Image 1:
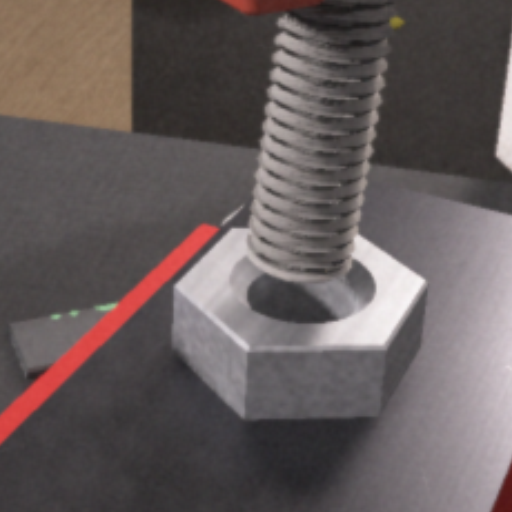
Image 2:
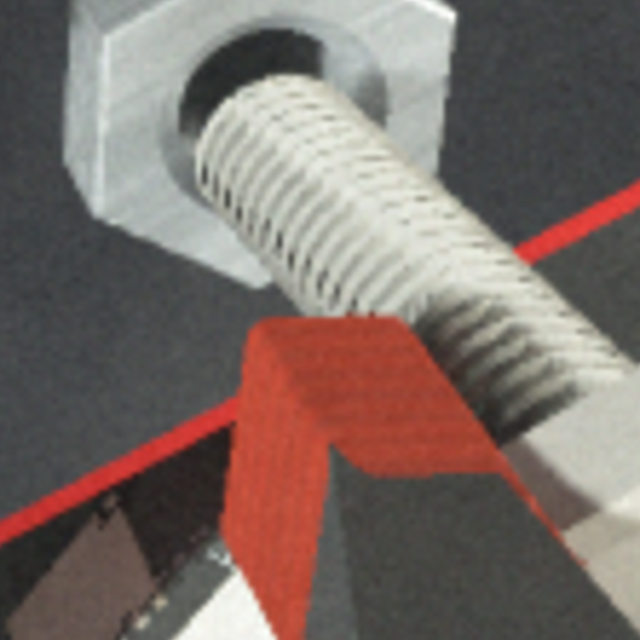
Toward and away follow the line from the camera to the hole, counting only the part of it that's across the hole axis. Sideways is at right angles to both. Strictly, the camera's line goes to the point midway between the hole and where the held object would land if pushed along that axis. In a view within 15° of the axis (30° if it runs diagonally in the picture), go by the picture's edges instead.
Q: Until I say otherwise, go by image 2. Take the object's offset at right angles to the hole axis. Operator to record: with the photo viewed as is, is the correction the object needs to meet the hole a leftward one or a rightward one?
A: Rightward
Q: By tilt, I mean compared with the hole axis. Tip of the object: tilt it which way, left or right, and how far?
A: 5° to the right
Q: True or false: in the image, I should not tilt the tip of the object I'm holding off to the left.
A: True
